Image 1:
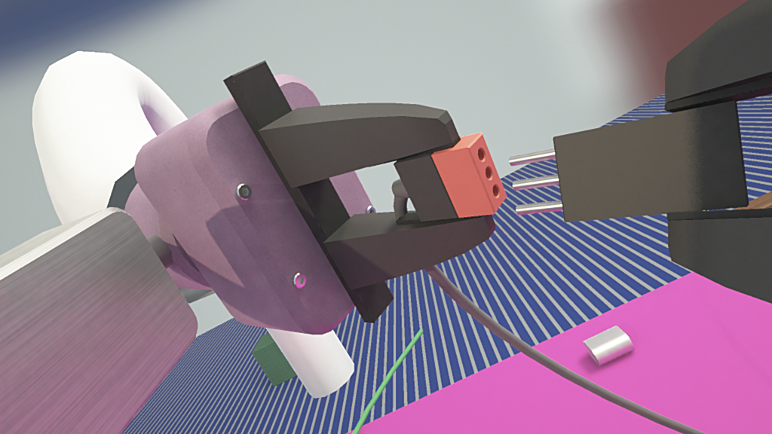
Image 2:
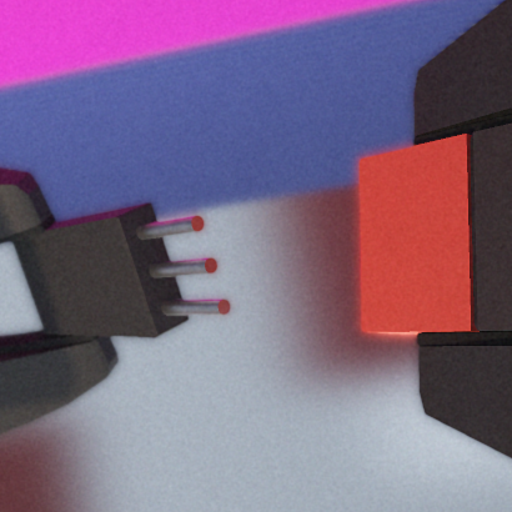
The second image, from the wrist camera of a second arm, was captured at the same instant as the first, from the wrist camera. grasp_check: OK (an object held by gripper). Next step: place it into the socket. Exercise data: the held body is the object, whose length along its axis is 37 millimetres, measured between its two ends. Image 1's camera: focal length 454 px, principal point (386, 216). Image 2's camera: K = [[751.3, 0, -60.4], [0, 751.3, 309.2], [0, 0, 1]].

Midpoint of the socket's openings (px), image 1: (489, 173)
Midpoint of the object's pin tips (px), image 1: (514, 185)
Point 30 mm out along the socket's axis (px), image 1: (622, 150)
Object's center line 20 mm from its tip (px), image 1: (621, 170)
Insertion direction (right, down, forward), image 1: [-0.72, 0.09, 0.68]
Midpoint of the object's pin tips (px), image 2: (211, 265)
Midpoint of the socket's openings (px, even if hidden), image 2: (380, 248)
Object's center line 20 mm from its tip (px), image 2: (106, 273)
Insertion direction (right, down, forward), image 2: [0.48, -0.05, -0.88]
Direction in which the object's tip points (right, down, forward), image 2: [0.40, 0.00, -0.92]
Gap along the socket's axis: 0.0120 m
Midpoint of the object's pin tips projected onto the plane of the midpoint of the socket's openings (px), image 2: (307, 253)
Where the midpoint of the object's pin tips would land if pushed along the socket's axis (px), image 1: (465, 192)
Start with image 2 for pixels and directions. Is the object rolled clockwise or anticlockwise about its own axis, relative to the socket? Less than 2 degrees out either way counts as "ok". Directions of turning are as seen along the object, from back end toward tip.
Clockwise
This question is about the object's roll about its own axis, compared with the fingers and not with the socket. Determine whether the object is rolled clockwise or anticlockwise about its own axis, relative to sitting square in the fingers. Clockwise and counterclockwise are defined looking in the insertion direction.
Anticlockwise
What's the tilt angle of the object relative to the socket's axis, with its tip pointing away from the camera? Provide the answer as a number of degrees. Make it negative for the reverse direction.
-6
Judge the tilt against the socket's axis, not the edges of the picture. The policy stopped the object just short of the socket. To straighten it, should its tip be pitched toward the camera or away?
Its tip should be pitched away from the camera.
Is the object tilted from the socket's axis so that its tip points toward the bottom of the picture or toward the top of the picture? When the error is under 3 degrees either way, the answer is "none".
none
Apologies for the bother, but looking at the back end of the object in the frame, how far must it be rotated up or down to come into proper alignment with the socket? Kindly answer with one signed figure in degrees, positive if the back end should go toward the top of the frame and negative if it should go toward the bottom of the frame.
-2°
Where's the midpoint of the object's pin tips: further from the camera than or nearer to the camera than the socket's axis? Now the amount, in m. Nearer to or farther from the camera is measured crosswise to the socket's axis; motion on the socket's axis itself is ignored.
0.0123 m nearer
